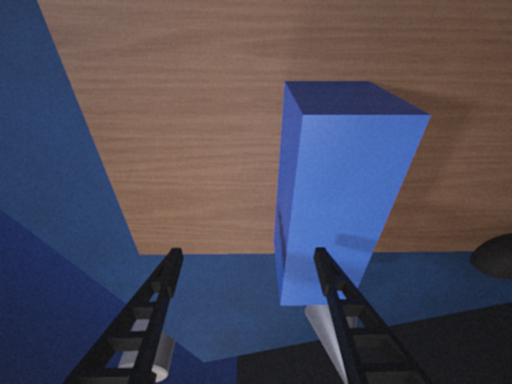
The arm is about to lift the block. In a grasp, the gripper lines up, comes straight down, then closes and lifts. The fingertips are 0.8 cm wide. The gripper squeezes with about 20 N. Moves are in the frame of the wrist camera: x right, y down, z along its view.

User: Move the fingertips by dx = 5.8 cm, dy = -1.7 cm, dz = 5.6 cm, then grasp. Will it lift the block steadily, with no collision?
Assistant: Yes

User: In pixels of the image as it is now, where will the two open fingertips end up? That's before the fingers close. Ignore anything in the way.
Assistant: [271, 216] and [366, 216]

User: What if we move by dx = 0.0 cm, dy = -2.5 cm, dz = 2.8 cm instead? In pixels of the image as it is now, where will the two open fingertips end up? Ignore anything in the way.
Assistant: [194, 209] and [305, 209]

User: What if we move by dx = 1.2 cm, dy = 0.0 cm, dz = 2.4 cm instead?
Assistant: [210, 244] and [323, 244]
